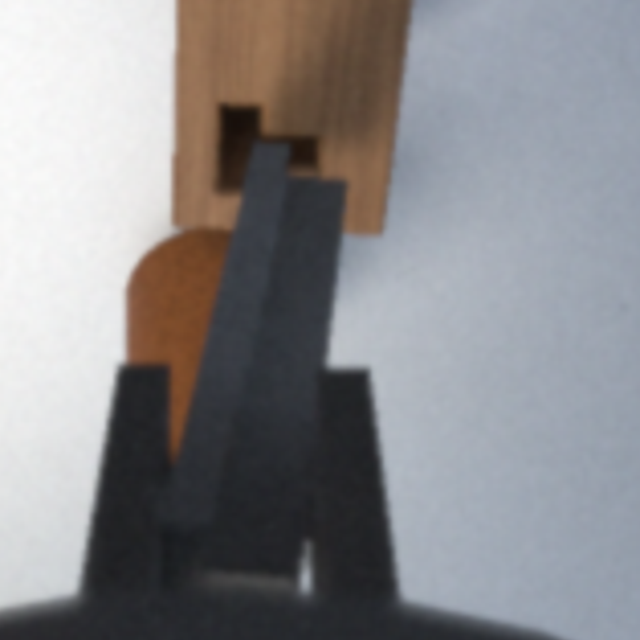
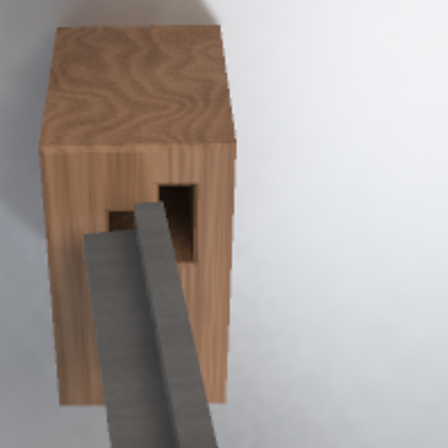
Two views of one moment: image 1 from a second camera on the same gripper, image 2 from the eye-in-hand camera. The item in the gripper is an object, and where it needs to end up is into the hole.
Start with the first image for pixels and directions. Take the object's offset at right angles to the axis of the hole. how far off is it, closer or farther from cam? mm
farther, 2 mm

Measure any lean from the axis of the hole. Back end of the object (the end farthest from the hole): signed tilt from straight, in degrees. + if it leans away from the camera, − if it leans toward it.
-5°

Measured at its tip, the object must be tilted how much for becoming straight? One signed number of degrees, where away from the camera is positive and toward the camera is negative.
-5°

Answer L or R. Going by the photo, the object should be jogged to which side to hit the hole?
L

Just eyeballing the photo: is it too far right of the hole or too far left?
It's too far right.

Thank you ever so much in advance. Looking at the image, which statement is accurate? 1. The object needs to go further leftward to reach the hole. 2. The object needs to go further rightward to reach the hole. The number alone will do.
1

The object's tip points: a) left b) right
b
